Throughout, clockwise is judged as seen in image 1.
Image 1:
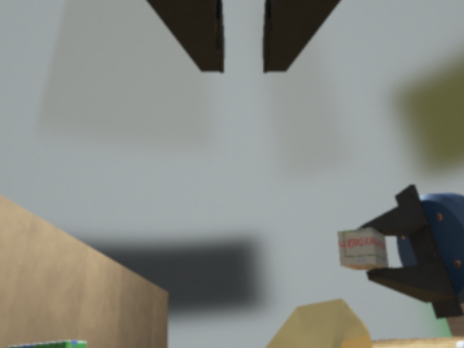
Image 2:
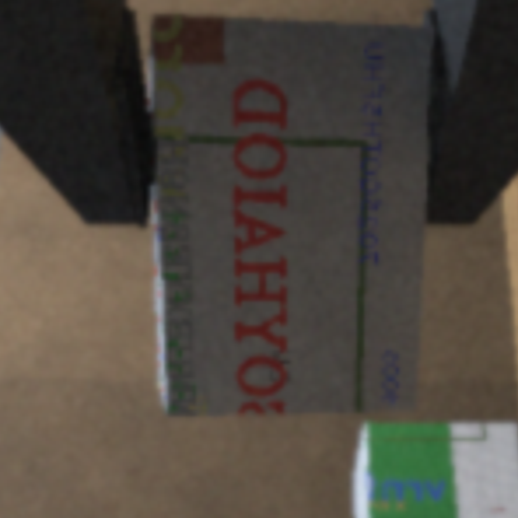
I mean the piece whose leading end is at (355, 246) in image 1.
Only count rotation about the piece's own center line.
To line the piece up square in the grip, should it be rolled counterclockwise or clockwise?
counterclockwise

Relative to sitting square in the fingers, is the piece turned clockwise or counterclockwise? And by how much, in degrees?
9° clockwise
